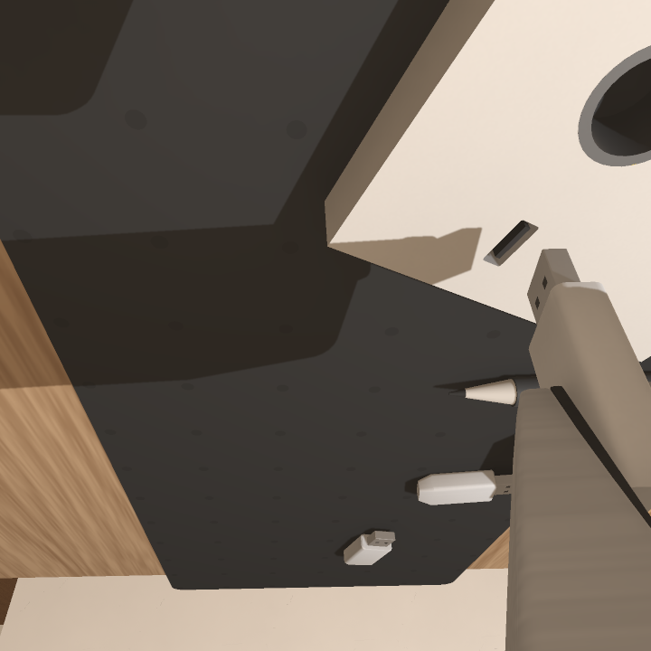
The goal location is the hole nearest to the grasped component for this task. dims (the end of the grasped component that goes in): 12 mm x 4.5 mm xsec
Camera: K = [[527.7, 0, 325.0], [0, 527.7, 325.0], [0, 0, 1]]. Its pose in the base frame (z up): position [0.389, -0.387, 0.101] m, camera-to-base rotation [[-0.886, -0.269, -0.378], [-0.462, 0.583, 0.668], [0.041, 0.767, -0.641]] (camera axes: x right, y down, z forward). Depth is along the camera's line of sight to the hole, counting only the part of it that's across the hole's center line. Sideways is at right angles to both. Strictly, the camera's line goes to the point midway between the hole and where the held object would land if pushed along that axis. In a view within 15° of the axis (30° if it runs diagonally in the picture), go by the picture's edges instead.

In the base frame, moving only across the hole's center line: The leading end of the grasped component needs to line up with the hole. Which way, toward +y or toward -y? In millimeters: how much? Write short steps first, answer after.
Move to the right ≈ -4.2 mm, along [-0.52, -0.85, 0.00]
Move away from the viewer ≈ 3.7 mm, along [-0.85, 0.52, 0.00]
y: -4.2 × -0.85 + 3.7 × 0.52 = 5.5 mm
Final answer: 5.5 mm +y
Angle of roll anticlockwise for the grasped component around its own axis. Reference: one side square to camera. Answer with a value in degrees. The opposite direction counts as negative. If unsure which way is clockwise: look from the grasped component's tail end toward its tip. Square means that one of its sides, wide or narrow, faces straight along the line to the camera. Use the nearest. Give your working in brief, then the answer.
Across its tip, its midline runs from (533, 272) to (557, 271)
Square to the camera, that would run from (533, 276) to (557, 267)
So it's rolled about 28° clockwise
Final answer: -28
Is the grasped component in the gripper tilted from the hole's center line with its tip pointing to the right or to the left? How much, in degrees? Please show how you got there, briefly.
Tip at (545, 271)
30 mm back along its center line: (594, 403)
If it were straight, that would be at (604, 406)
The difference has a component of 8.5 px to the left
At about 7.03 px/mm, that's 8.5 / 7.03 = 1.2 mm
Its tail end leans asin(1.2 / 30) = 2° that way, so its tip points to the right
Final answer: 2 degrees right
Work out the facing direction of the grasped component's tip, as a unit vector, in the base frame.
[-0.07, 0.00, -1.00]
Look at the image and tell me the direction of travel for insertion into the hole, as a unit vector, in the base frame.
[0.00, 0.00, -1.00]
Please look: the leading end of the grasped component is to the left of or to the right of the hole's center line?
Right
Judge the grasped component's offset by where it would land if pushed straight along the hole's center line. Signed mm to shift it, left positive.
4.2 mm
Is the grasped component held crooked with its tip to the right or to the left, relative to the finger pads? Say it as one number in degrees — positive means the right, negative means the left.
4
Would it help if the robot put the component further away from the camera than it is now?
Yes
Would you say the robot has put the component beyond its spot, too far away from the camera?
No
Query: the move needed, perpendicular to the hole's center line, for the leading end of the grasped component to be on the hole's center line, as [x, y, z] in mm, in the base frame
[-1.0, 5.5, 0.0]
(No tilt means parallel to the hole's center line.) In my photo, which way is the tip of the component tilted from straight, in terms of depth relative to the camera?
Away from the camera
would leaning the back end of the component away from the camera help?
yes
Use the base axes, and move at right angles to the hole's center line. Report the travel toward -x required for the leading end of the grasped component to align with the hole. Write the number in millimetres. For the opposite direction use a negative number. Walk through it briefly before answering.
Move to the right ≈ -4.2 mm, along [-0.52, -0.85, 0.00]
Move away from the viewer ≈ 3.7 mm, along [-0.85, 0.52, 0.00]
x: -4.2 × -0.52 + 3.7 × -0.85 = -1.0 mm
Final answer: 1.0
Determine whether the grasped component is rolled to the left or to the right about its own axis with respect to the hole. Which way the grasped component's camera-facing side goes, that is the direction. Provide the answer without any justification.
Left
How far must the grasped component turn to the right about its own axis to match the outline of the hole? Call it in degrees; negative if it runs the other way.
30
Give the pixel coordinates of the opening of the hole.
(510, 244)
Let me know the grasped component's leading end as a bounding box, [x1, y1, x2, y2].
[526, 247, 566, 294]
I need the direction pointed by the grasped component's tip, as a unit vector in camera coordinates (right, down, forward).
[0.02, -0.75, 0.66]
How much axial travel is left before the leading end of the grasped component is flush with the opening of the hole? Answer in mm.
14.1 mm
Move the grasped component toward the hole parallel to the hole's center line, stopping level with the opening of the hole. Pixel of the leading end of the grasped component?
(524, 224)
